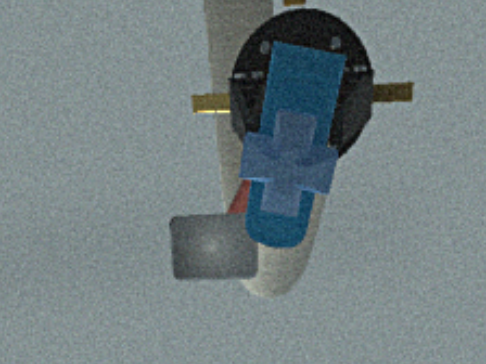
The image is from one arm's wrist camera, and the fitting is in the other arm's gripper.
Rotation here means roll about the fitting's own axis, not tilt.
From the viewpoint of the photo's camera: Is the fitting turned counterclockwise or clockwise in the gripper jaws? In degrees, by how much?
13° clockwise

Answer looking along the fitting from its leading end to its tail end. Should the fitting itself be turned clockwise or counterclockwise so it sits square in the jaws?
counterclockwise
